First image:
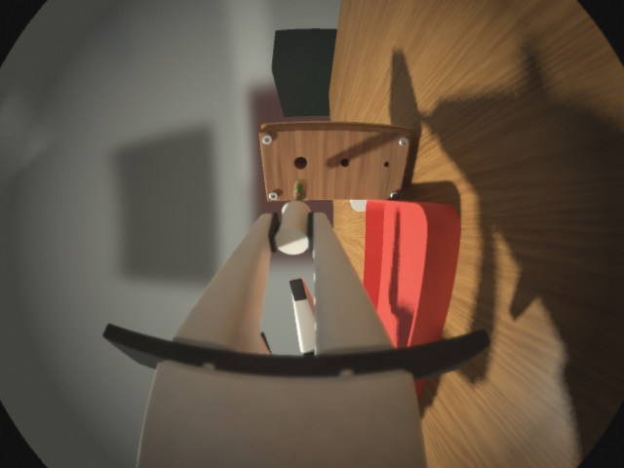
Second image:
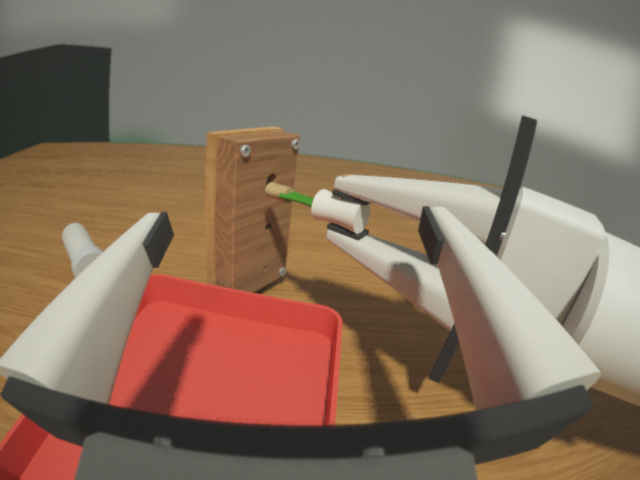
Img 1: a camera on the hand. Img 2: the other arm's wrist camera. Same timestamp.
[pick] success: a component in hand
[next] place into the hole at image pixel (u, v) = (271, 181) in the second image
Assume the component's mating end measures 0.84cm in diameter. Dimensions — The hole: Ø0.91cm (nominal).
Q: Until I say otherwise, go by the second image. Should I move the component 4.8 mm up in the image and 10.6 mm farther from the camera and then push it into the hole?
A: Not yet. Swing the component's rear end 2° down in the image and 2° farther from the camera, pivoting on its tip. Then make that move, and guide it straight in.
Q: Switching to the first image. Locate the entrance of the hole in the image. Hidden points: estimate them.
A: (301, 163)
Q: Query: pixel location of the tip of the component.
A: (301, 184)
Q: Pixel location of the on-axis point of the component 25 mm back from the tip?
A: (298, 203)
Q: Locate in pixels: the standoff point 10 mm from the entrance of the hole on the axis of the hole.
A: (300, 168)
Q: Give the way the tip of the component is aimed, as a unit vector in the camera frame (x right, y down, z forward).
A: [0.04, -0.64, 0.77]
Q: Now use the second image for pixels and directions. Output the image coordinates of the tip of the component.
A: (270, 189)
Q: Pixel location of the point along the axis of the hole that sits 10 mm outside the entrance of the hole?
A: (284, 185)
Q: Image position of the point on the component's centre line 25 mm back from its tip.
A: (305, 200)
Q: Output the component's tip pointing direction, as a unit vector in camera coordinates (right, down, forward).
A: [-0.81, -0.30, 0.50]
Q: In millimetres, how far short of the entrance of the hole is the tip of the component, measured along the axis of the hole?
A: 9.3 mm
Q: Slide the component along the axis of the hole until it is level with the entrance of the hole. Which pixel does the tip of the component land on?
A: (258, 185)
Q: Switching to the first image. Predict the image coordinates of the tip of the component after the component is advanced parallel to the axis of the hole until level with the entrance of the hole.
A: (302, 178)
